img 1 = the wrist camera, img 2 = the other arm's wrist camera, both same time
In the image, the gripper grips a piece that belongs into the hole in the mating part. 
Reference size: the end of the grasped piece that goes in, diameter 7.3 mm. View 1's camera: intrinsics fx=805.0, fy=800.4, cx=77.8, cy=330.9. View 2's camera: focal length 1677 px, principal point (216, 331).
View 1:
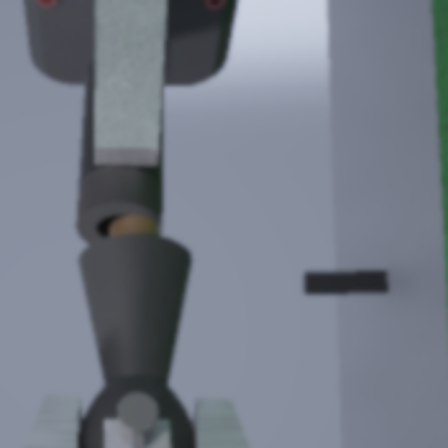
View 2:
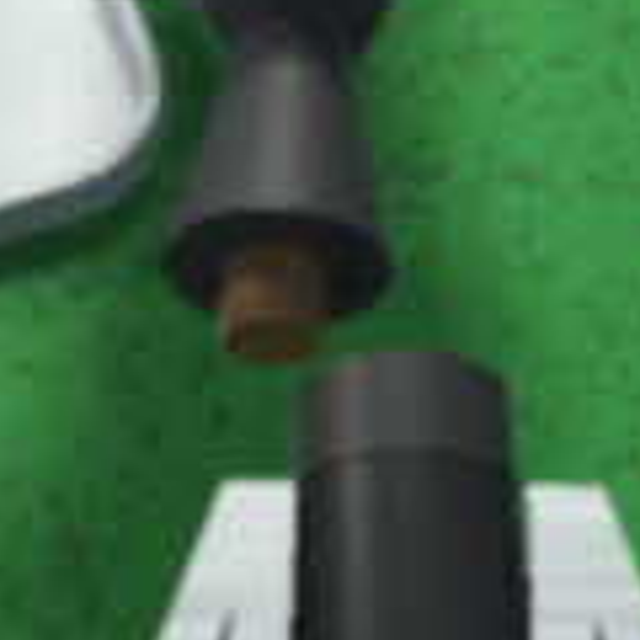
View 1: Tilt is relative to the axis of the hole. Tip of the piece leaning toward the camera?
Yes
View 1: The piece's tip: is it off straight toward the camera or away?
Toward, by 4°.
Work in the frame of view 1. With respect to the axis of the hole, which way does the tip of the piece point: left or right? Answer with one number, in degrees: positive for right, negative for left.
-2
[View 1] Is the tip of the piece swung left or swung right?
It's swung left.
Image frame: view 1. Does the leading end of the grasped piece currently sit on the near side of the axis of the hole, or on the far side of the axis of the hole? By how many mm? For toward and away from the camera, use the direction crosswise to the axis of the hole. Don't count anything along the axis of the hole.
near side, 8.5 mm
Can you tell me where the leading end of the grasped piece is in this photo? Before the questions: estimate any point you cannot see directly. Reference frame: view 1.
(134, 227)
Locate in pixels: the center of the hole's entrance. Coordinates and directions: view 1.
(119, 228)
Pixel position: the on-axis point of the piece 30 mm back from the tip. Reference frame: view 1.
(136, 422)
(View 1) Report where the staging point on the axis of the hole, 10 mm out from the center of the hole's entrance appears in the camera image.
(117, 281)
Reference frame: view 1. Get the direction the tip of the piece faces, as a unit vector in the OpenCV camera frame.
[0.02, -0.92, 0.40]
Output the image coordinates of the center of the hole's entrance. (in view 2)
(400, 398)
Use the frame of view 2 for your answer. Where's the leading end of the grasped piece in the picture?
(271, 343)
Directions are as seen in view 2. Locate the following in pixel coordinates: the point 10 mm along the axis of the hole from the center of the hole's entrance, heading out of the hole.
(393, 266)
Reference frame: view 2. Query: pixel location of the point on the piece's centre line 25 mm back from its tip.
(291, 55)
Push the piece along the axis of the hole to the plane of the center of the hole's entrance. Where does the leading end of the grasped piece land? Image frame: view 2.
(272, 418)
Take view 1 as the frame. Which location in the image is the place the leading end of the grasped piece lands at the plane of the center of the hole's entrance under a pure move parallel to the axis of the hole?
(135, 196)
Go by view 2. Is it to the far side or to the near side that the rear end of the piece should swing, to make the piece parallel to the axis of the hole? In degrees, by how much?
near side, 1 deg
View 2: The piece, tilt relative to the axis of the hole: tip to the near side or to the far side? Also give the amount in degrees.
near side, 1 deg
